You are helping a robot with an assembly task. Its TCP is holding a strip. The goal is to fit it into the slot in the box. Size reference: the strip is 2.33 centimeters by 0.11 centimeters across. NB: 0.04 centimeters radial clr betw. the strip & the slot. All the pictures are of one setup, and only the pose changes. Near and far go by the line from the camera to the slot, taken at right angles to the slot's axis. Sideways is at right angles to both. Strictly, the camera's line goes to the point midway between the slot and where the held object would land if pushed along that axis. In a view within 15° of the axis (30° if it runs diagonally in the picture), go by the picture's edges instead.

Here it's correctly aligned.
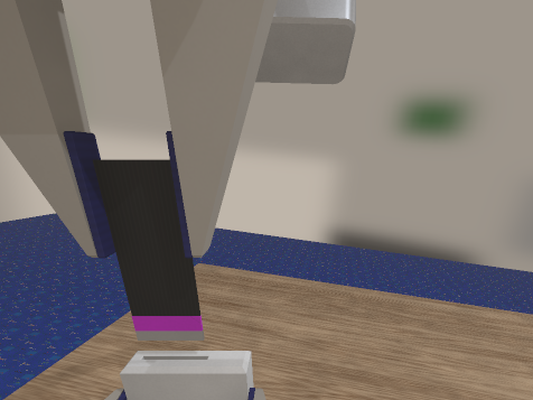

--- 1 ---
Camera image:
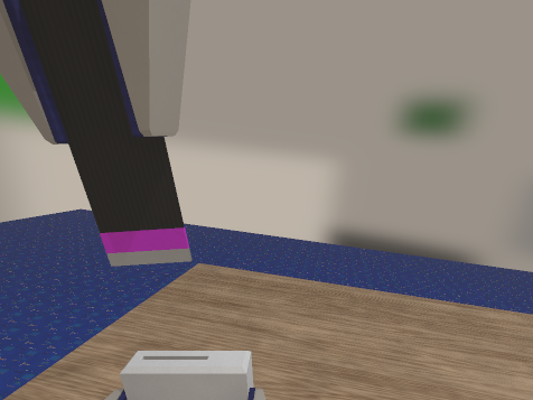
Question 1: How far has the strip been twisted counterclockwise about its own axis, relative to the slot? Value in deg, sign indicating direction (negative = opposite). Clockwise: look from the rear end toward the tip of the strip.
1
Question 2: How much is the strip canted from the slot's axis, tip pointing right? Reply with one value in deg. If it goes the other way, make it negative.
4
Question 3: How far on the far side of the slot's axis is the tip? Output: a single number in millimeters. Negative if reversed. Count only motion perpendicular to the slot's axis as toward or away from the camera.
-6.6
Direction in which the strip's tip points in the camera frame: [0.06, 0.91, 0.41]

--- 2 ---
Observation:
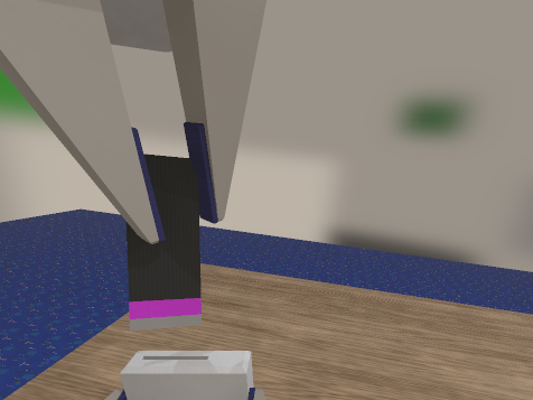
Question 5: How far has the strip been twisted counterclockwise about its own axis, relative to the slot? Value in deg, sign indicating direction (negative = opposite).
19
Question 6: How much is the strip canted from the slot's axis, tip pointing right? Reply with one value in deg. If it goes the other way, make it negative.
-9
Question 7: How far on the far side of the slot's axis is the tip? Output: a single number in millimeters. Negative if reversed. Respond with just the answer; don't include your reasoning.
2.3
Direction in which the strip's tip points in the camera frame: [0.00, 1.00, 0.06]

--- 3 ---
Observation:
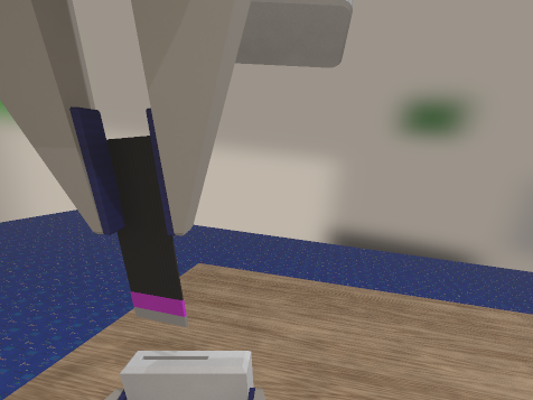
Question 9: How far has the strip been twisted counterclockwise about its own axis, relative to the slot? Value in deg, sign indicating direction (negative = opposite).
-21
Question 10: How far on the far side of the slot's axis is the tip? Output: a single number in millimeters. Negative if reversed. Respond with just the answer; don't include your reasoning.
4.5
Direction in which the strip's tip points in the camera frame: [0.03, 0.94, 0.33]

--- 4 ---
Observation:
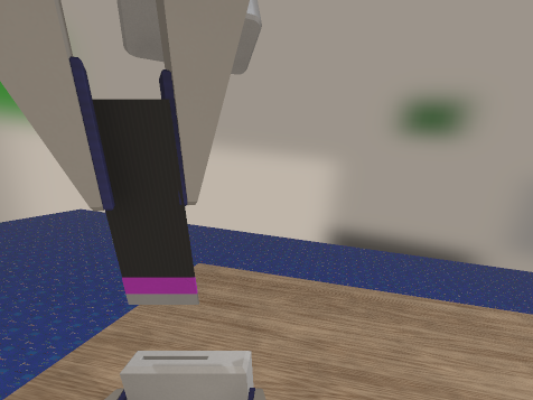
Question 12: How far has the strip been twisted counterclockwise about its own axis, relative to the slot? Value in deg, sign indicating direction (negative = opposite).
0
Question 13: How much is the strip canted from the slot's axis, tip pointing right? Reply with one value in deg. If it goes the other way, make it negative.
0
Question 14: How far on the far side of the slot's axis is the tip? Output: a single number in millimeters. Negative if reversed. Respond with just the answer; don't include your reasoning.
0.0
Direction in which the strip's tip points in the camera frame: [0.00, 0.93, 0.38]

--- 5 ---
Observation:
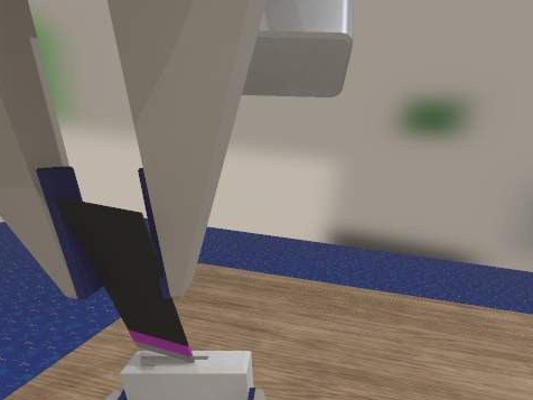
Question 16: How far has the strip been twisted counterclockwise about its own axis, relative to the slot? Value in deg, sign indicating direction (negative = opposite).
-15
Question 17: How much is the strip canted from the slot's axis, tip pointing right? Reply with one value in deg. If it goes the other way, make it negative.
7
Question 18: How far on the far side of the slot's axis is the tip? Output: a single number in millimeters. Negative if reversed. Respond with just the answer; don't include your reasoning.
1.6
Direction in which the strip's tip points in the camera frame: [-0.03, 0.77, 0.64]

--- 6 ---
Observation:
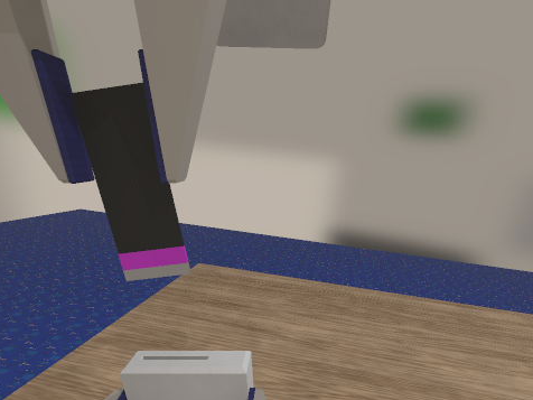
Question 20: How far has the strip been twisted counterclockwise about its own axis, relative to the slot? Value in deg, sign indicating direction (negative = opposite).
0
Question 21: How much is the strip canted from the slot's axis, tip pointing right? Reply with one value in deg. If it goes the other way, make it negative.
4
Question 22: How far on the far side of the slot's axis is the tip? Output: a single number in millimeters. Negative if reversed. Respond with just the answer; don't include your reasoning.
10.1
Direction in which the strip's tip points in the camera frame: [0.12, 0.95, 0.28]
